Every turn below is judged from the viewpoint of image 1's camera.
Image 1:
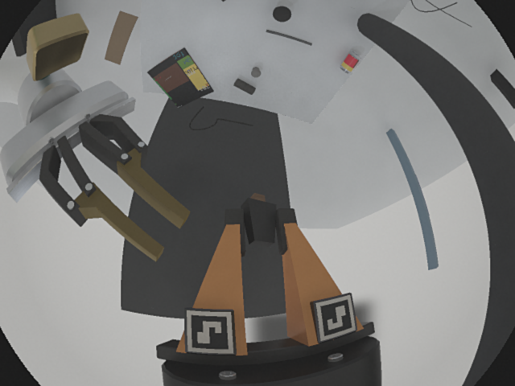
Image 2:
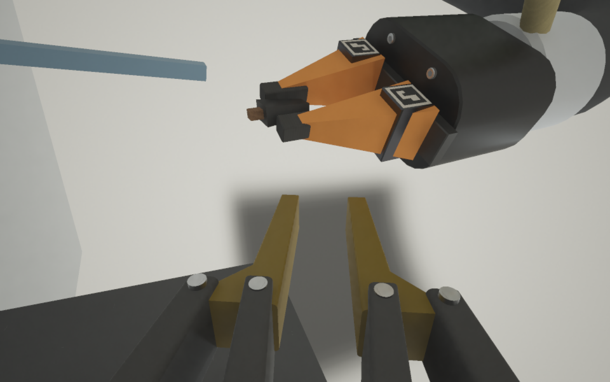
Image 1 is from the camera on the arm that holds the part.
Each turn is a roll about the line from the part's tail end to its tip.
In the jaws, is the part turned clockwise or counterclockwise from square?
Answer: Clockwise
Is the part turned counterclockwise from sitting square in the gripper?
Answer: No
